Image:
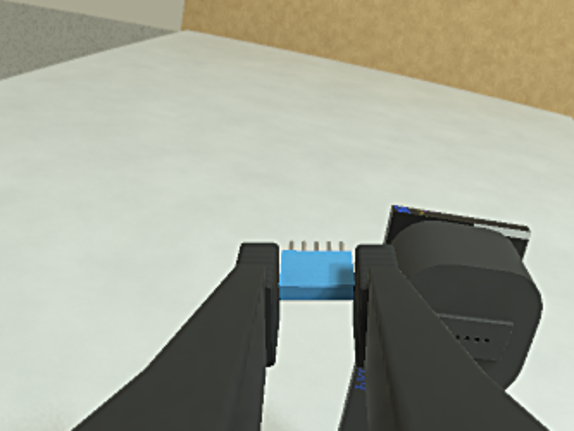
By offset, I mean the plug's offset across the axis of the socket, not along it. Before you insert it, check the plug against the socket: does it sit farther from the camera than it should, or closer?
Closer
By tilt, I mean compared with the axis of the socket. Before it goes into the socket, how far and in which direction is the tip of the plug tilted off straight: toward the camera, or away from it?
2.8° toward the camera
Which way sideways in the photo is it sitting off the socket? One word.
left
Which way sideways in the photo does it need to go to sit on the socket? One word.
right
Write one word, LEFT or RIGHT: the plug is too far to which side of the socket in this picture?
LEFT
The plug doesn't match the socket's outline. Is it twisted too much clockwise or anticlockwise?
anticlockwise
